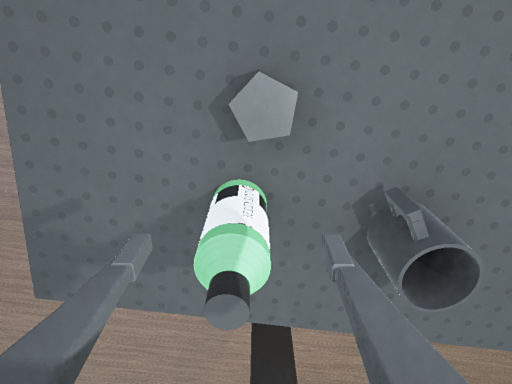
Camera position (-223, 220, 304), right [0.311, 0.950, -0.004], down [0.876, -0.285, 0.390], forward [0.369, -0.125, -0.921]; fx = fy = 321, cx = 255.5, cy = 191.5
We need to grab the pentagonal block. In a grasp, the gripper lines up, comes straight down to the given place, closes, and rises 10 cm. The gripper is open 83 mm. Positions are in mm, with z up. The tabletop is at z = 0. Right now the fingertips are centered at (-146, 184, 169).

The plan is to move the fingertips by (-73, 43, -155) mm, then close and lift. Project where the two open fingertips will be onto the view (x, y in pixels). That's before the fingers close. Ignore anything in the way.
(217, 58) and (316, 58)

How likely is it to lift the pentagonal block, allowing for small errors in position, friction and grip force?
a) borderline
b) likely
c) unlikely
c

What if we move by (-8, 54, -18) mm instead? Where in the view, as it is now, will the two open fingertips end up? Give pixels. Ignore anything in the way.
(252, 181) and (414, 181)

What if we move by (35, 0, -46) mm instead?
(196, 247) and (320, 248)

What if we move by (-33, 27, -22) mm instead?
(185, 150) and (348, 150)

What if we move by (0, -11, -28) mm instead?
(149, 220) and (294, 221)
